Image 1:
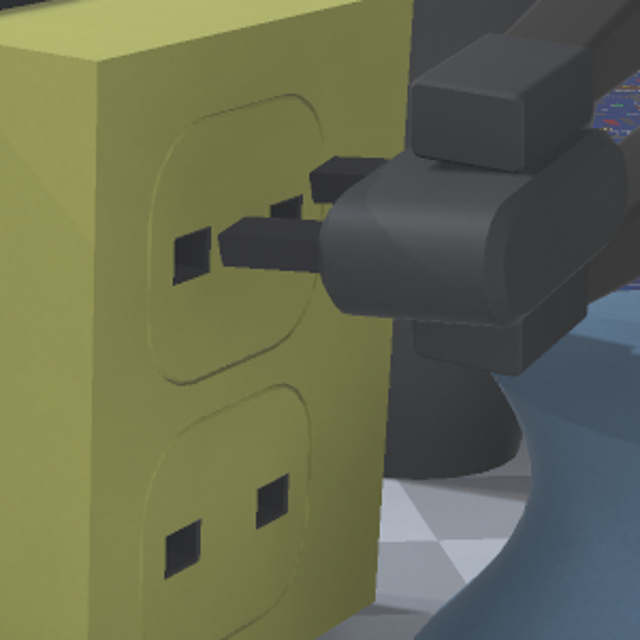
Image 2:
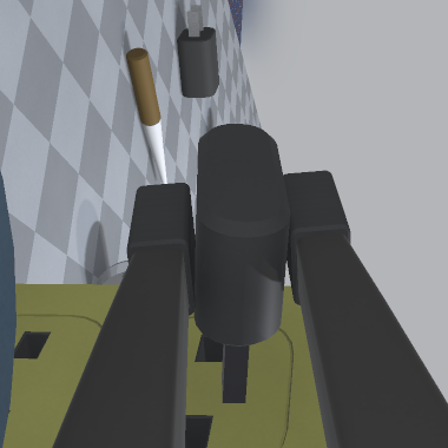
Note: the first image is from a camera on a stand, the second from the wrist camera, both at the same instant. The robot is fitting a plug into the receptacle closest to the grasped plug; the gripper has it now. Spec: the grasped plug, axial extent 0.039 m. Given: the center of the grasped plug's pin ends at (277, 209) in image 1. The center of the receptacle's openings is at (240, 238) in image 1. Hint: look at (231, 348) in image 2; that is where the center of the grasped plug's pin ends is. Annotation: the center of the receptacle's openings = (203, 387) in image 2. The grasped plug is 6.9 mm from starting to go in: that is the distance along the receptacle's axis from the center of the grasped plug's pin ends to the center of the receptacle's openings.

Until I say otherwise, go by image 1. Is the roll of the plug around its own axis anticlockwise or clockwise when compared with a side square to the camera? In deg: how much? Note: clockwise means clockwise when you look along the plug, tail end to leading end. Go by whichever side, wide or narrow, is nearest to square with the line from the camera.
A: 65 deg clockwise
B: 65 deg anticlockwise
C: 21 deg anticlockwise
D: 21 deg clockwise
C
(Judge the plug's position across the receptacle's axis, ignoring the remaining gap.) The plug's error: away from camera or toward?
Toward the camera.
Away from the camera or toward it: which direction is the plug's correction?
Away from the camera.
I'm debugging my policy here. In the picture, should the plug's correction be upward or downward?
Downward
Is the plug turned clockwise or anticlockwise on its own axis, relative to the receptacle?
anticlockwise
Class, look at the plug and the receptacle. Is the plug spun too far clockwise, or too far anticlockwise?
anticlockwise
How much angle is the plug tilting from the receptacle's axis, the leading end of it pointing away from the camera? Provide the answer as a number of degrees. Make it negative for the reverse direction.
2
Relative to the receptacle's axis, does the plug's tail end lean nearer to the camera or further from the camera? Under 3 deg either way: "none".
none
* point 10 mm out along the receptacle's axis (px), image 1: (308, 252)
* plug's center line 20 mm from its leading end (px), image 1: (421, 217)
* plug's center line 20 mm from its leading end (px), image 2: (236, 260)
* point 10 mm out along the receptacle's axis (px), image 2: (199, 345)
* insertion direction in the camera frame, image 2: [0.05, 0.92, 0.38]
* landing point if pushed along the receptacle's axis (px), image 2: (233, 376)
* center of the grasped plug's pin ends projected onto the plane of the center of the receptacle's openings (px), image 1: (229, 200)
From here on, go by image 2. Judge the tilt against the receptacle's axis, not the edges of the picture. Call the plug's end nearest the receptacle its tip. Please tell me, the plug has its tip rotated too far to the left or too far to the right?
Too far to the left.
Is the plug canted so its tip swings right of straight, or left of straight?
Left
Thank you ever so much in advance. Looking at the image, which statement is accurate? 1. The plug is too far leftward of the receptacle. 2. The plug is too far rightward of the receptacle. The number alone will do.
2
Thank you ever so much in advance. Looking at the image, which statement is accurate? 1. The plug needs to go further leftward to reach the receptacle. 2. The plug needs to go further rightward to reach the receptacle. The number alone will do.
1
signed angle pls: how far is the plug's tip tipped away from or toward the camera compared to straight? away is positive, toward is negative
+2°
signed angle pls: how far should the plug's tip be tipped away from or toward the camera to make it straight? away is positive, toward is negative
-2°
